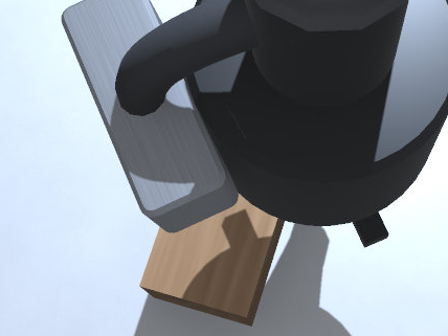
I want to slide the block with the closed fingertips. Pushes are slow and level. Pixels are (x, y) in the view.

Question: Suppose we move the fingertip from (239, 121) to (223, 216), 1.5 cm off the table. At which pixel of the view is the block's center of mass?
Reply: (217, 247)

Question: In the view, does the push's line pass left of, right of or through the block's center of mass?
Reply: Through it

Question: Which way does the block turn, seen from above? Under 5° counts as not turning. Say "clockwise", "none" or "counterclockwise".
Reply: none
